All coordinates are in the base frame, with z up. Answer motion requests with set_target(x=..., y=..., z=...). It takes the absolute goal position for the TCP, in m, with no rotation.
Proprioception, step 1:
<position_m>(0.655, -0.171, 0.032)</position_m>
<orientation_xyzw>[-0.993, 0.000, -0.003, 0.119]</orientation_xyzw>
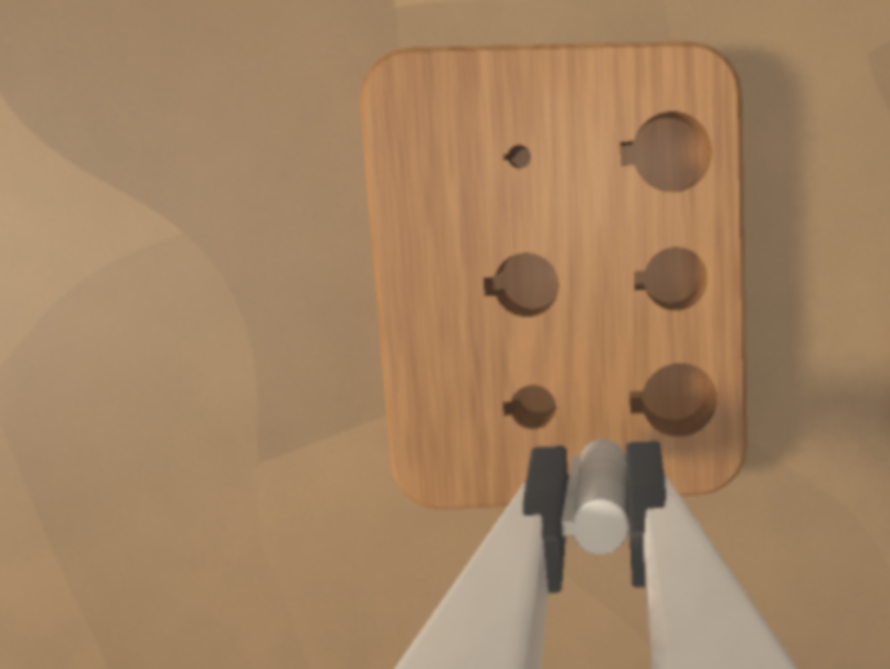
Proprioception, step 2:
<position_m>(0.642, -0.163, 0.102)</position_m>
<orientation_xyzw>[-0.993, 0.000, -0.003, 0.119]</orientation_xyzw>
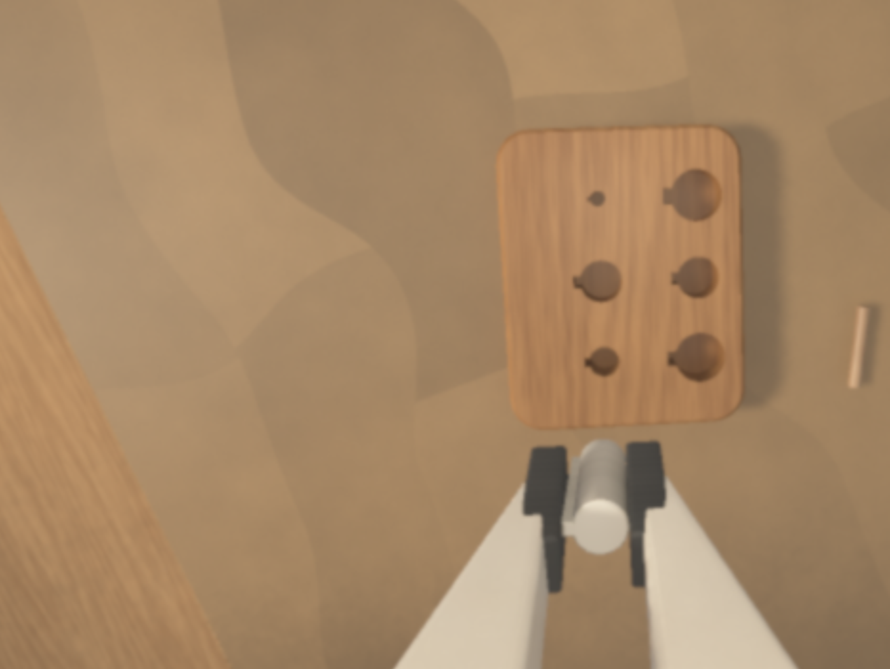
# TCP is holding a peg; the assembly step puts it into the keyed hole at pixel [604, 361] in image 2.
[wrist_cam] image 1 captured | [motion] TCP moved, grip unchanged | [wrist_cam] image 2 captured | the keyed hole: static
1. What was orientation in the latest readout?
[-0.993, 0.000, -0.003, 0.119]

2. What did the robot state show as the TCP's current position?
(0.642, -0.163, 0.102)

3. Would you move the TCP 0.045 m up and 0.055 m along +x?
set_target(x=0.697, y=-0.163, z=0.147)
